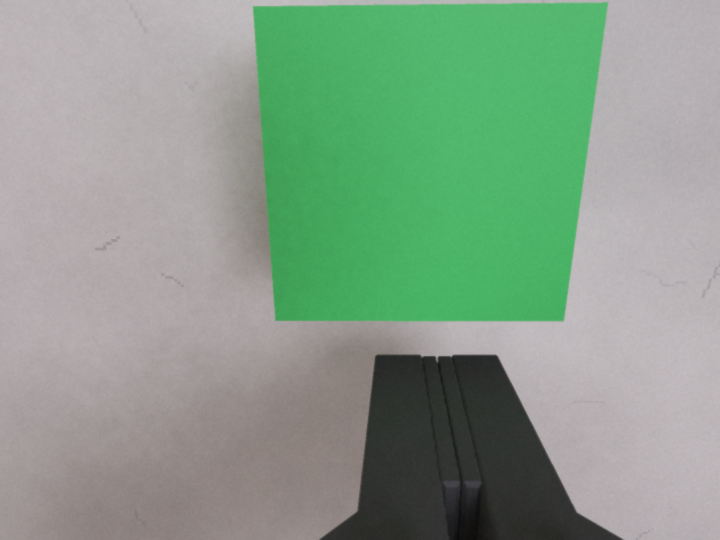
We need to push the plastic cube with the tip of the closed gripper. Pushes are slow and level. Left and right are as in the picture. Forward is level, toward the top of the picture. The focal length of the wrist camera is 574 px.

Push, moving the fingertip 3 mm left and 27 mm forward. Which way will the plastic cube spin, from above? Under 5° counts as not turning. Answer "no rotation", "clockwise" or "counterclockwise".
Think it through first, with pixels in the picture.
The push goes from (434, 403) to (426, 251).
In the picture, it goes mostly up.
The center of mass is at (413, 150). Projected to the push's height, it's at (420, 170).
The push's line passes through the center of mass.
Pushing up, through the center of mass, slides it with almost no turn.
Answer: no rotation
